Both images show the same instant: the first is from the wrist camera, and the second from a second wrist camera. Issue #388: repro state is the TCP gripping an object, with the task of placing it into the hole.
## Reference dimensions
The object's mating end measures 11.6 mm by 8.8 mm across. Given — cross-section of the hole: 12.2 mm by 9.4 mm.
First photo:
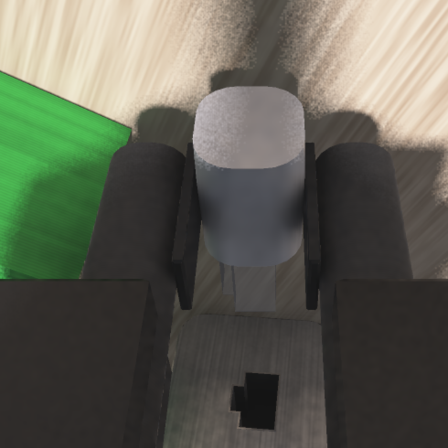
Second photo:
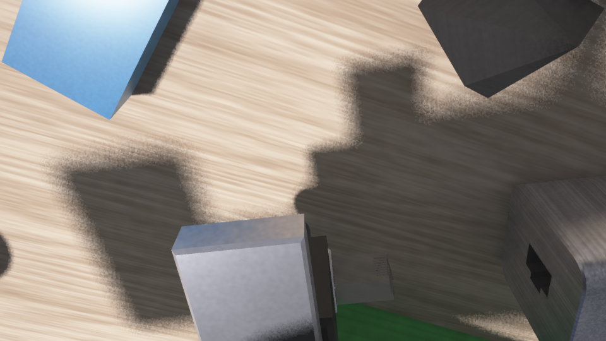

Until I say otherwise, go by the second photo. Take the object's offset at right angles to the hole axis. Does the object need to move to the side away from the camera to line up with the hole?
No
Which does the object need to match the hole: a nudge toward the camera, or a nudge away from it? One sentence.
It needs a nudge toward the camera.
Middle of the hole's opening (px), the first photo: [259, 400]
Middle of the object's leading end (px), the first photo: [256, 283]
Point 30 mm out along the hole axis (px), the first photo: [255, 321]
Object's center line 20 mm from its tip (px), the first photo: [252, 202]
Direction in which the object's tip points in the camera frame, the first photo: [0.00, 0.68, 0.74]
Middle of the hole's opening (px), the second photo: [538, 269]
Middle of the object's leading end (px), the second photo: [390, 274]
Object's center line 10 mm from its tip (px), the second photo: [352, 278]
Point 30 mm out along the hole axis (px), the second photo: [419, 280]
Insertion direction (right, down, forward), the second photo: [0.99, -0.11, -0.06]
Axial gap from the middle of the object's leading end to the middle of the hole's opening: 37.0 mm
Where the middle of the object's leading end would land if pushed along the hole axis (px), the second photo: [532, 261]
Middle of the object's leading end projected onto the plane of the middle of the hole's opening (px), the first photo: [260, 386]
